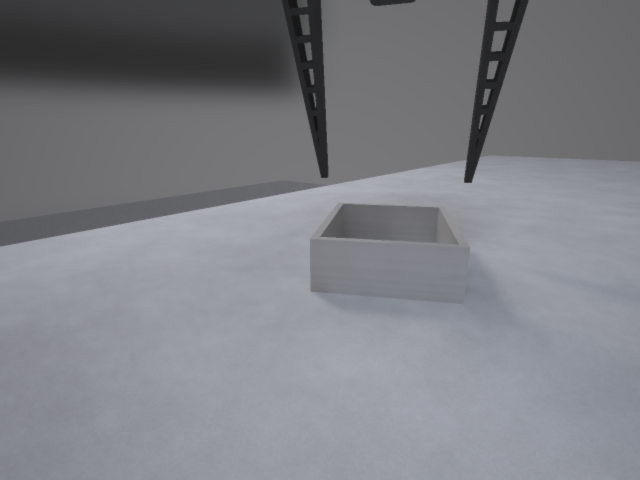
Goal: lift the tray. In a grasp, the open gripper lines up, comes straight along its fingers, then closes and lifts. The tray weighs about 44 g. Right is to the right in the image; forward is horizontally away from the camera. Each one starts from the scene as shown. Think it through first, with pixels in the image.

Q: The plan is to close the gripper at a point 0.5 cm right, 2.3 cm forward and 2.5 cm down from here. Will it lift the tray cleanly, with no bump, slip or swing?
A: Open fingertips: (334, 207) and (455, 214)
Their height above the table: 2.0 cm
Way in: clear.
Between the pads: nothing. They close 0.5 cm to the side of it.
Answer: No.

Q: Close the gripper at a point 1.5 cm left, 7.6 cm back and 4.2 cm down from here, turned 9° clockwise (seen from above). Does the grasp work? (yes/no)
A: Open fingertips: (305, 275) and (484, 306)
Their height above the table: 0.4 cm
Way in: clear.
The fingers overlap it by 2.4 cm from their tips.
They meet a corner or a slope.
That's too steep for friction to hold.
Answer: no

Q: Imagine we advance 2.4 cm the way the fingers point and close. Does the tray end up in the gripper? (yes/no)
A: Open fingertips: (329, 209) and (459, 216)
Their height above the table: 2.2 cm
Way in: clear.
The fingers overlap it by 0.5 cm from their tips.
Width at the pads: 7.1 cm
Once gripped, the pads press on it head-on.
Weight: about 44 g
Center of mass: (387, 249)
The pads can hold that.
Answer: yes

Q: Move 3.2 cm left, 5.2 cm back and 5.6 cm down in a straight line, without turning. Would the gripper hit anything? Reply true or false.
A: Path of the gripper's tip: (392, 179) to (345, 296)
Height above the table: 4.6 cm to -1.1 cm
After 3.0 cm, a finger hits the tray at (452, 219).
Answer: true

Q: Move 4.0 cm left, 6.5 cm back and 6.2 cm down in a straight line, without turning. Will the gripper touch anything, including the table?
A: Path of the gripper's tip: (392, 179) to (332, 317)
Height above the table: 4.6 cm to -1.7 cm
After 3.0 cm, a finger hits the tray at (452, 220).
Answer: Yes.

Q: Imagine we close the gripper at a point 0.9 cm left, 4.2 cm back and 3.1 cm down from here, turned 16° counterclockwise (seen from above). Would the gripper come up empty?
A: Open fingertips: (311, 246) and (465, 246)
Their height above the table: 1.4 cm
Way in: clear.
The fingers overlap it by 1.4 cm from their tips.
Width at the pads: 7.3 cm
Once gripped, the pads press on it about 10° from head-on.
Weight: about 44 g
Center of mass: (387, 249)
The pads can hold that.
Answer: No.

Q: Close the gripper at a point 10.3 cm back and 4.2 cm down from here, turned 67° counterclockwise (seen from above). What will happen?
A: Open fingertips: (384, 369) and (469, 284)
Their height above the table: 0.4 cm
Way in: clear.
The fingers overlap it by 1.6 cm from their tips.
They only catch its edge, so the first finger pushes it aside.
Answer: A finger catches its edge, and pushes it aside.

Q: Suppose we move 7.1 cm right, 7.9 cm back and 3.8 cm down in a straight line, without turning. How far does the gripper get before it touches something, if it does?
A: Path of the gripper's tip: (392, 179) to (574, 285)
Height above the table: 4.6 cm to 0.7 cm
After 9.8 cm, a finger hits the tray at (449, 256).
Answer: About 9.8 cm
